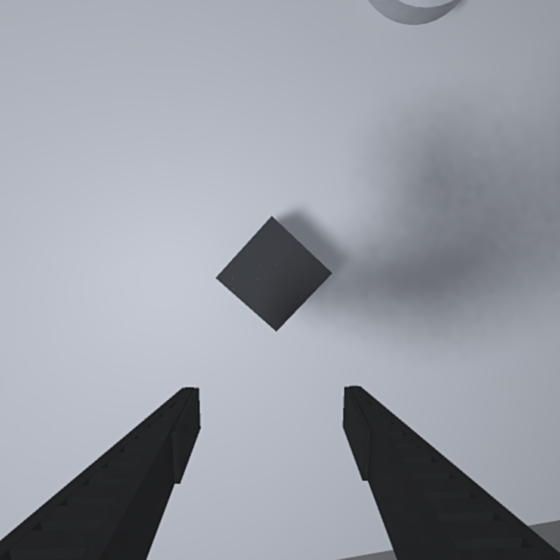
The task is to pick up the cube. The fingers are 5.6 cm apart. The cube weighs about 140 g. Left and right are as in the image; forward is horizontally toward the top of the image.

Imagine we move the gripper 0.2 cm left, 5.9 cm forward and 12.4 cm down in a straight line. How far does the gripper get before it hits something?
About 9.1 cm
